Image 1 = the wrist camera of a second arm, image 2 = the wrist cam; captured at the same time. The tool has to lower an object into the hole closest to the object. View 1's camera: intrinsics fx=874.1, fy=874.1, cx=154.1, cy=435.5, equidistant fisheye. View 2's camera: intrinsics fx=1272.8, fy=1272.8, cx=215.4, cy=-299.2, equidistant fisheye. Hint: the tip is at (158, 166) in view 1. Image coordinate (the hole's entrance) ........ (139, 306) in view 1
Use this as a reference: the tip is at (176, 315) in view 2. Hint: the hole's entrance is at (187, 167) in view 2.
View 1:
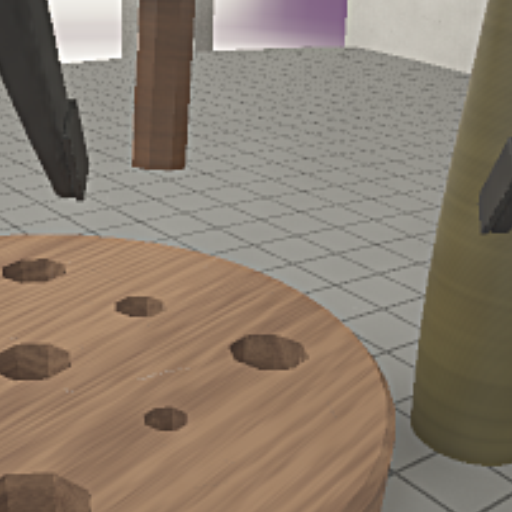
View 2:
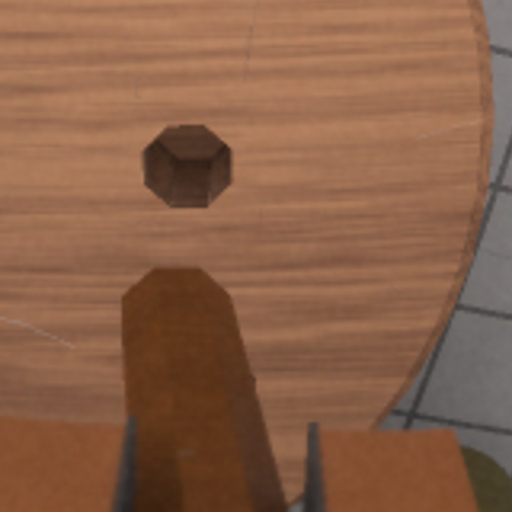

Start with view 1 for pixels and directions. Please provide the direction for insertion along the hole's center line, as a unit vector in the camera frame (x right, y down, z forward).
[-0.01, 0.84, 0.54]

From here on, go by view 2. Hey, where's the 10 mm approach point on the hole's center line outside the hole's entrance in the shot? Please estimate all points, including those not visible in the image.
(183, 197)

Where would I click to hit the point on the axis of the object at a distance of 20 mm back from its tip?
(190, 412)

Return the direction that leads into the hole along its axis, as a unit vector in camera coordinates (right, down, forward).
[0.02, 0.02, 1.00]

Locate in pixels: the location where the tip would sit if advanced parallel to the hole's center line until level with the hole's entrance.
(189, 199)

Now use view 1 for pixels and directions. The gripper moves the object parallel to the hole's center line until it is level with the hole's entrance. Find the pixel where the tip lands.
(155, 311)

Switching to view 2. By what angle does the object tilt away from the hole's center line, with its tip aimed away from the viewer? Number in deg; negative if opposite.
3

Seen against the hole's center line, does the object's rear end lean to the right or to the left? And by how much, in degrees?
right, 6°

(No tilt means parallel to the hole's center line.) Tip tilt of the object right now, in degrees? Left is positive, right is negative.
+6°

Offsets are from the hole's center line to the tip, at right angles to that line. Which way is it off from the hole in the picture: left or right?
Right

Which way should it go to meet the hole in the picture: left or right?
Left

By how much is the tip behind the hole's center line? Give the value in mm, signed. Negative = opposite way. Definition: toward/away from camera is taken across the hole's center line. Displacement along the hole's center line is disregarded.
4.2

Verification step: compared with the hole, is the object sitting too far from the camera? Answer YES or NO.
YES
